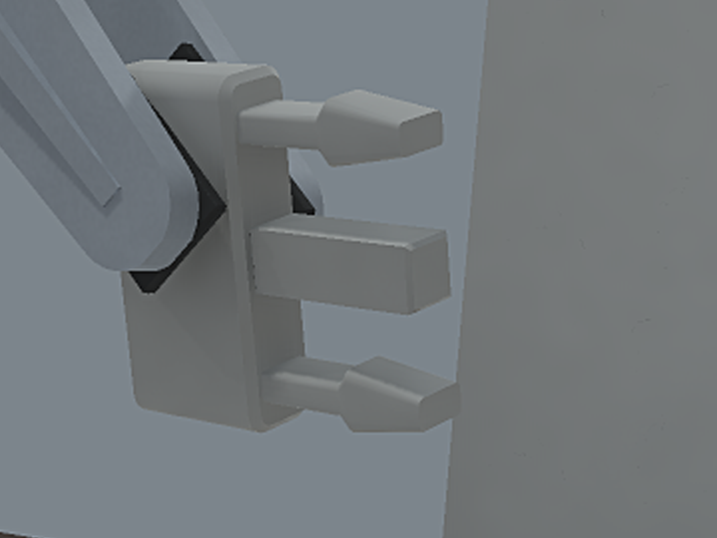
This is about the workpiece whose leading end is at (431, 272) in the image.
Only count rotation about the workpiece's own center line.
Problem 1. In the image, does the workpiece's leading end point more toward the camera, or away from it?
Toward
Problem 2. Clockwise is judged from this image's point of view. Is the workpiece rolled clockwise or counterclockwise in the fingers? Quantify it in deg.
Counterclockwise, 15°
